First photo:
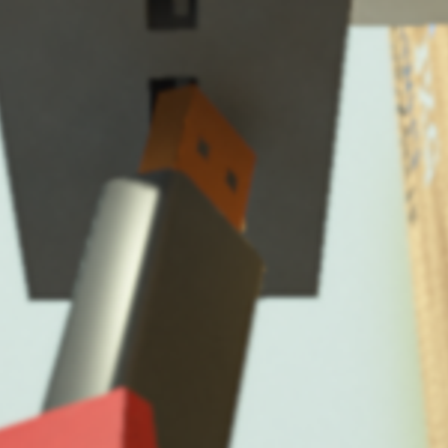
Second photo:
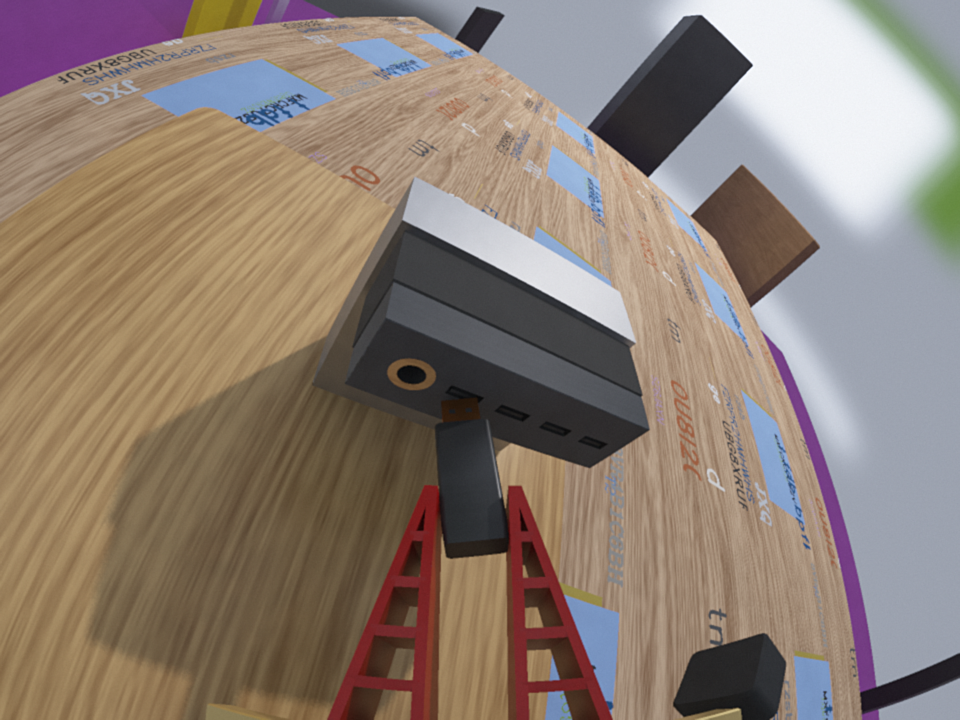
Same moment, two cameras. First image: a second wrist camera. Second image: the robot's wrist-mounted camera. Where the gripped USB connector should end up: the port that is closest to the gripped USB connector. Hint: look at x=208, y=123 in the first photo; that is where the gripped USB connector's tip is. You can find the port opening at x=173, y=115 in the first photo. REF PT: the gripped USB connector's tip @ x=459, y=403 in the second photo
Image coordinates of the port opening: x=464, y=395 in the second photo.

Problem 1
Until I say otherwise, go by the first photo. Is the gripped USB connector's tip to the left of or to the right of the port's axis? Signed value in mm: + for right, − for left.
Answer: +3
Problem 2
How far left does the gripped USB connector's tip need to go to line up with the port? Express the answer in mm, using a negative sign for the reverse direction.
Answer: +3
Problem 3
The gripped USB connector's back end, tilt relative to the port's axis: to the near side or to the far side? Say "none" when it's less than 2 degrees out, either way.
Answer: none
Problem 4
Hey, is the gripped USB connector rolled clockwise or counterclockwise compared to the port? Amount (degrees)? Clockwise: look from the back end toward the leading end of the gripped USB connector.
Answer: counterclockwise, 32.4 degrees
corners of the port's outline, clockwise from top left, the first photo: x=147, y=77, x=198, y=76, x=198, y=152, x=151, y=152
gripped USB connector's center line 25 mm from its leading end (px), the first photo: x=158, y=342
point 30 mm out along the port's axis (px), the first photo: x=176, y=389
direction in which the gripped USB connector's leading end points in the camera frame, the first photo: [0.20, -0.72, 0.67]
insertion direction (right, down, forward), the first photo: [0.00, -0.74, 0.68]
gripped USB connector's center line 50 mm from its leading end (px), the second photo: x=475, y=536
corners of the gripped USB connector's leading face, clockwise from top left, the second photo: x=440, y=400, x=477, y=397, x=477, y=406, x=441, y=409
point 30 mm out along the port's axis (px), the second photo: x=462, y=477
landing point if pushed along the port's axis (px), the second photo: x=459, y=400
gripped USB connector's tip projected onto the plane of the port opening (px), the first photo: x=208, y=114
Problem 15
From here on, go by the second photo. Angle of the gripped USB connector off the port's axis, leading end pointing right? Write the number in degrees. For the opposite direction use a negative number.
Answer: -6.2
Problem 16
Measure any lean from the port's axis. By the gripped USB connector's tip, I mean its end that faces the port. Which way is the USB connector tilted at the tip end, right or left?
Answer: Left
